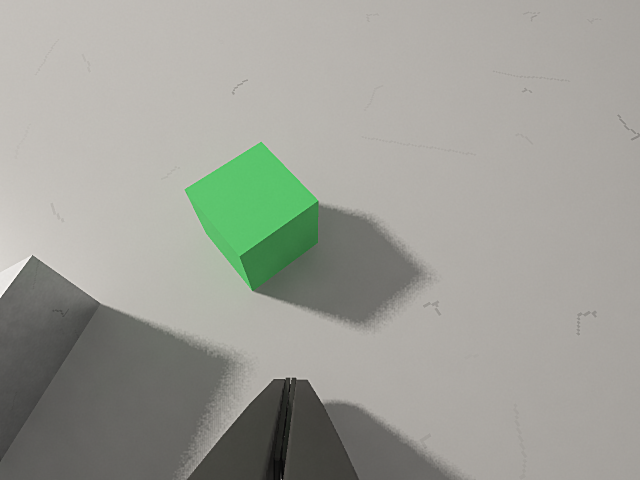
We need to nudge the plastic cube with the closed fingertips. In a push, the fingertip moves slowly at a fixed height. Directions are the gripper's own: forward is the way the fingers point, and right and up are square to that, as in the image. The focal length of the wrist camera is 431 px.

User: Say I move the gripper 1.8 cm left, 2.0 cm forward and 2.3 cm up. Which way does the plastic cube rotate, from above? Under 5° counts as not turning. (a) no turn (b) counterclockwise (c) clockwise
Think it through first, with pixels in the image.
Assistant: The push goes from (291, 389) to (227, 266).
In the image, it goes mostly up.
The center of mass is at (256, 218). Projected to the push's height, it's at (258, 227).
The push's line passes left of the center of mass.
Pushing up, left of the center of mass, turns it clockwise.
Answer: c

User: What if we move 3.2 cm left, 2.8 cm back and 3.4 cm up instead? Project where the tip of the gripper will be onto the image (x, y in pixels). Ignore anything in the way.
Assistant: (67, 287)
